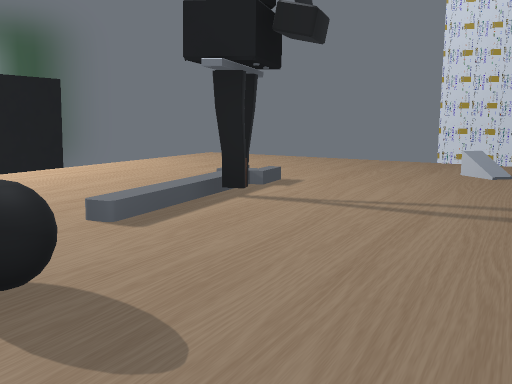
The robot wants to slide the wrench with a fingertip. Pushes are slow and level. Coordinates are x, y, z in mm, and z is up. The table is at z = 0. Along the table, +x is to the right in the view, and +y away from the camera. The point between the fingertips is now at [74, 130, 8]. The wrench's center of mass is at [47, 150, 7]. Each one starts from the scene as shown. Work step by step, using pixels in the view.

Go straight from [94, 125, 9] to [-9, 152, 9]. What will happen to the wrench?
Center of mass: [205, 184]
Path: [257, 186] to [145, 181]
Looking along the push, its line passes 12 mm left of the center of mass.
Pushing on the left turns it clockwise.
Answer: It slides, and turns clockwise by about 25° (seen from above).

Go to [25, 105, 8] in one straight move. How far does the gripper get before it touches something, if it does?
Path of the gripper's tip: [235, 186] to [174, 190]
Height above the table: 8 mm to 8 mm
After 16 mm, a finger hits the wrench at [210, 179].
Answer: About 16 mm

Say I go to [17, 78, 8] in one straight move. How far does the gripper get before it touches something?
Path of the gripper's tip: [235, 186] to [159, 194]
Height above the table: 8 mm to 8 mm
After 24 mm, a finger hits the wrench at [205, 180].
Answer: About 24 mm
